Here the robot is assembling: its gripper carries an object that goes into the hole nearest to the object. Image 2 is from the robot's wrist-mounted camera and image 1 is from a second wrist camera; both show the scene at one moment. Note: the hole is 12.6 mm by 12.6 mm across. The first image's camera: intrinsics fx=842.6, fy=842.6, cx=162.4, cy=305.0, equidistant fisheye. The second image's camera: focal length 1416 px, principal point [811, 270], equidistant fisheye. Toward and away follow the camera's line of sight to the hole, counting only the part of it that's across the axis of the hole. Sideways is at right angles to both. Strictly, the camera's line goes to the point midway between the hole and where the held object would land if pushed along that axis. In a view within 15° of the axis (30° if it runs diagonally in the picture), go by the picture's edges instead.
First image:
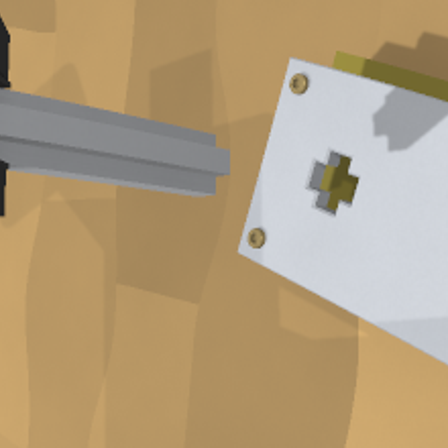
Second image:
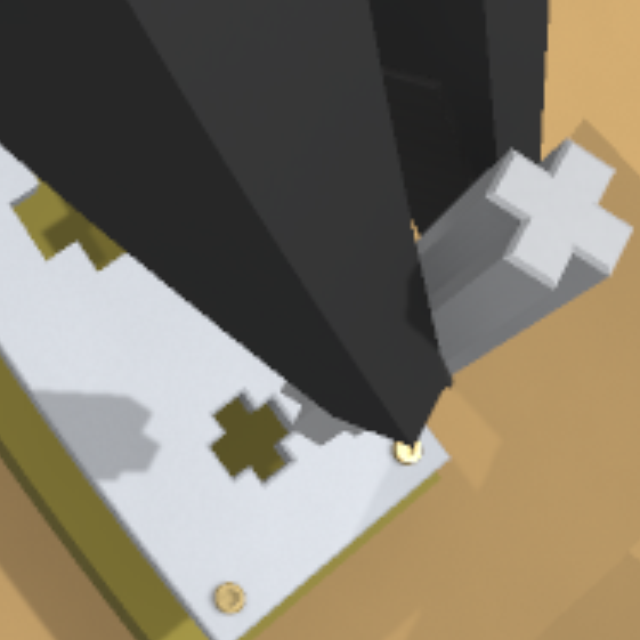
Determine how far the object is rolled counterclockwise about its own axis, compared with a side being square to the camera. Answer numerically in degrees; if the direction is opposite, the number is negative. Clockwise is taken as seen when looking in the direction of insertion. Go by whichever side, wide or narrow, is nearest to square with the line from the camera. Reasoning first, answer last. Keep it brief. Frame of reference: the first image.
Across its tip, its midline runs from [208, 139] to [208, 193]
Square to the camera, that would run from [213, 139] to [203, 193]
So it's rolled about 15° counterclockwise
Final answer: 15

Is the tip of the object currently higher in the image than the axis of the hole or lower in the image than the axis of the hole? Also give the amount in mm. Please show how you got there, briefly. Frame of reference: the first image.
Tip at [208, 166], hole at [331, 182]
Gap along the axis ≈ 36.3 mm
Pushed straight in, it lands at [331, 182]
Its miss has a component of 0.1 px up in the image
Scale that way ≈ 4.66 px/mm
Offset = 0.1 / 4.66 = 0.0 mm
Final answer: 0.0 mm

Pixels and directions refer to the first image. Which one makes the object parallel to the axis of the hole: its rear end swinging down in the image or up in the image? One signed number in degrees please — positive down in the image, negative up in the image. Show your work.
Tip at [208, 166]
30 mm back along its center line: [82, 143]
If it were straight, that would be at [72, 151]
The difference has a component of 8.9 px up in the image
At about 6.24 px/mm, that's 8.9 / 6.24 = 1.4 mm
Its rear end leans asin(1.4 / 30) = 3° that way, so its tip points down in the image
Final answer: 3

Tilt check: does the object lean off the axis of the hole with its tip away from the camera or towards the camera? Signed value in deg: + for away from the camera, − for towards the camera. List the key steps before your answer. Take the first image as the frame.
If it were straight, the object would be seen about 47° from end-on
It's seen about 43° from end-on
Its rear end leans 47 - 43 = 4° towards the camera, so its tip points away from the camera
Final answer: 4

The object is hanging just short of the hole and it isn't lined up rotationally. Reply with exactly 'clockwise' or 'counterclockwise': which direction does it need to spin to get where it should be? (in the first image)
clockwise

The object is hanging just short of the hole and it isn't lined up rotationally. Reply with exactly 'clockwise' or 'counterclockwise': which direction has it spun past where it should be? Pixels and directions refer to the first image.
counterclockwise

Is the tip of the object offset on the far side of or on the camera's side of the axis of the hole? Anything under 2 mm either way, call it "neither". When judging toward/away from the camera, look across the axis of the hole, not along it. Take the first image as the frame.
neither

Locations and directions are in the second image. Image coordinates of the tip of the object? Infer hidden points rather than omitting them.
[325, 400]

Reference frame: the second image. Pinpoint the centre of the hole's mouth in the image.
[253, 437]

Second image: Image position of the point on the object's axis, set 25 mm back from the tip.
[373, 360]

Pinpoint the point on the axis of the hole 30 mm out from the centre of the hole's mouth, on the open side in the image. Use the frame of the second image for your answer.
[310, 407]

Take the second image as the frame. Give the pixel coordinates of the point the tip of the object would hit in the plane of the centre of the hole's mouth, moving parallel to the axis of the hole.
[254, 438]

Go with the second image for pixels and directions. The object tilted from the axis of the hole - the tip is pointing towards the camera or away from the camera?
Away

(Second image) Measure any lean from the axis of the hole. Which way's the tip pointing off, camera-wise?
Away from the camera.
